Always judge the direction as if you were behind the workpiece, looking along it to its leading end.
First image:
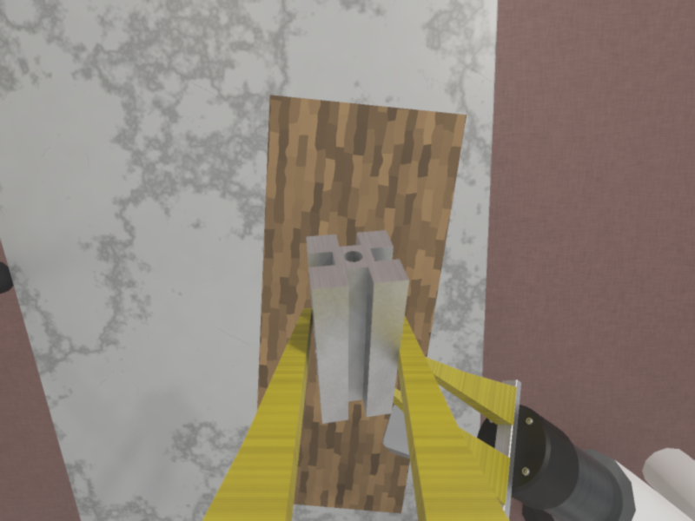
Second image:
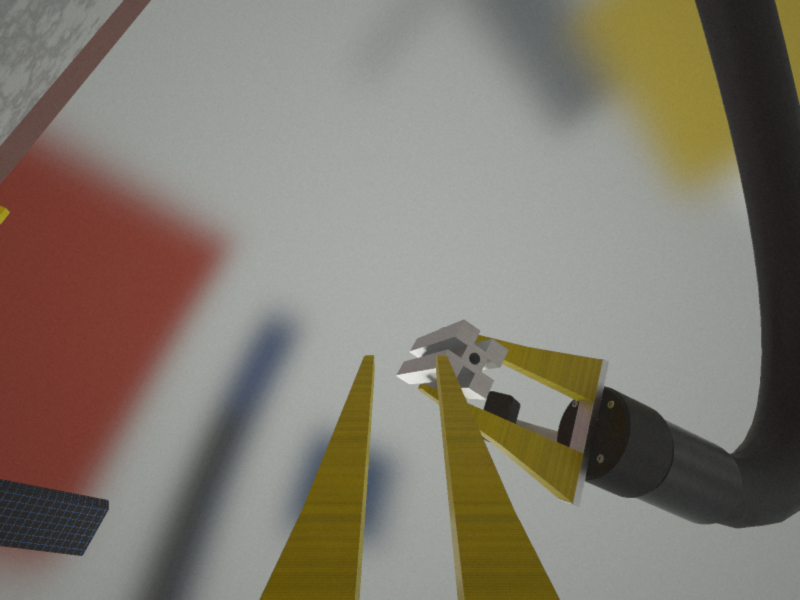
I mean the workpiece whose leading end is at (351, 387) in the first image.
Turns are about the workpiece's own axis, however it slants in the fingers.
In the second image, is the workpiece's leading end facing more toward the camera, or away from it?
toward

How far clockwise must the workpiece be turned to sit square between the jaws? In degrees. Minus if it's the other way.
9

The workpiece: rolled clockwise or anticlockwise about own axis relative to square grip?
anticlockwise
